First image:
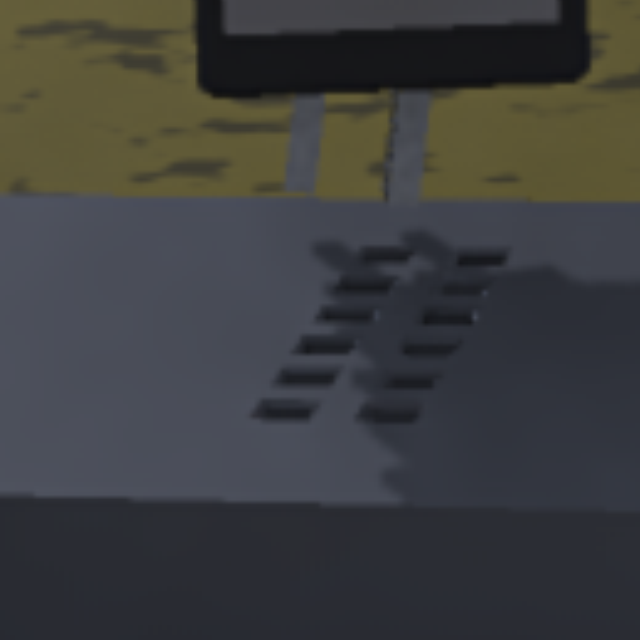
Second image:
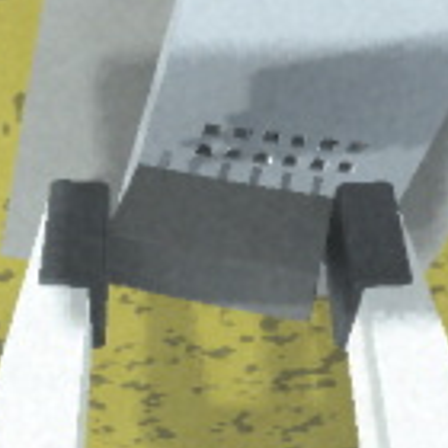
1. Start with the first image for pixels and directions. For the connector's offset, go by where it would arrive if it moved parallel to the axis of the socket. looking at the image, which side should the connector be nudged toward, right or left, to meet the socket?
right
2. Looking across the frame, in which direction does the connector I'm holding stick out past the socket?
To the left.
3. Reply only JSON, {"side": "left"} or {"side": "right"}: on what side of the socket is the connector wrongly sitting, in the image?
{"side": "left"}
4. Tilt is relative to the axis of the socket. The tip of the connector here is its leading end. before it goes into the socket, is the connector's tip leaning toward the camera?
yes
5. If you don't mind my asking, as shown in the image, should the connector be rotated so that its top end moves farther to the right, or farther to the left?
Its top end should move 9° farther to the left.
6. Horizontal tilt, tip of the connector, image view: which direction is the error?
Left
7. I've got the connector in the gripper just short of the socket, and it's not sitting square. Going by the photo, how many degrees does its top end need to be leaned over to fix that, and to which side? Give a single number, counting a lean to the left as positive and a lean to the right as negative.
9°
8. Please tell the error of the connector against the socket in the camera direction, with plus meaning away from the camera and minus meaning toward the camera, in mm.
+7.0 mm
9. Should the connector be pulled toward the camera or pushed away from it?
pulled
